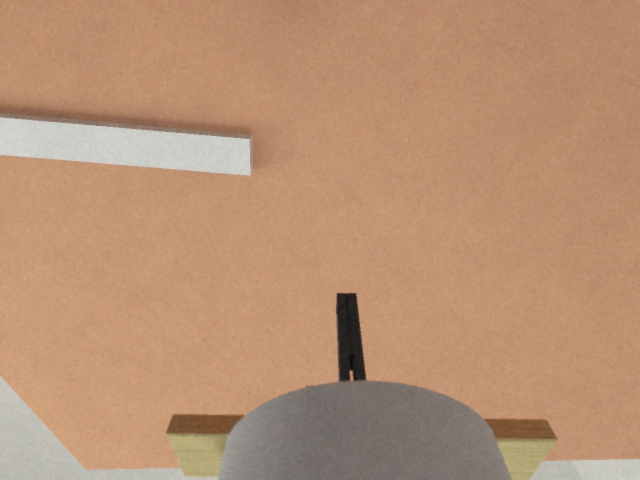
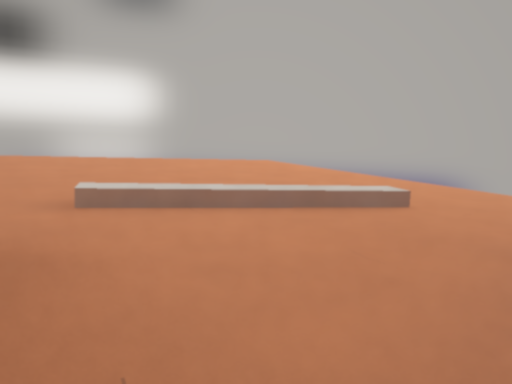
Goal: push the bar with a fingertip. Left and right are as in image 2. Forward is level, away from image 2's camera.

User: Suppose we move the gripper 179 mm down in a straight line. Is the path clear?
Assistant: Yes
